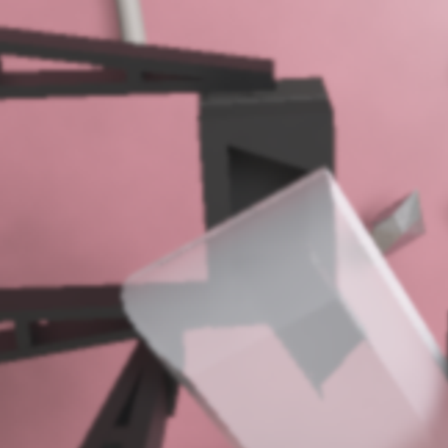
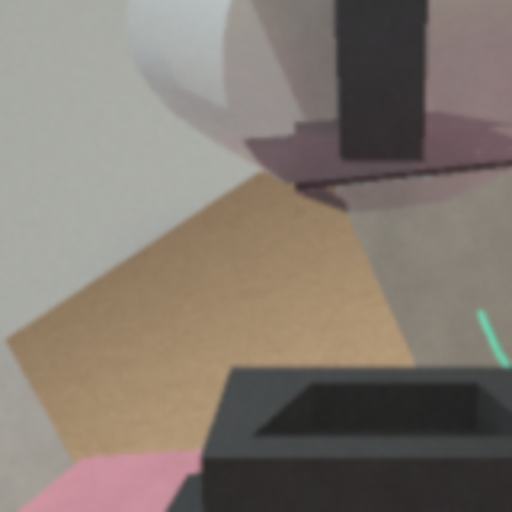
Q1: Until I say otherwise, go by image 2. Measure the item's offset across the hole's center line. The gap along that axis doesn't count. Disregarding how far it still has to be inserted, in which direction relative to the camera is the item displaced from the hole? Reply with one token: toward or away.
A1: away
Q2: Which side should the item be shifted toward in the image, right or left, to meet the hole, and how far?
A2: Right, 1.0 mm
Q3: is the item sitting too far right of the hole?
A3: no
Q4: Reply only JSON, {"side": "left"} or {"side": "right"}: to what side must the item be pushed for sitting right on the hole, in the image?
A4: {"side": "right"}
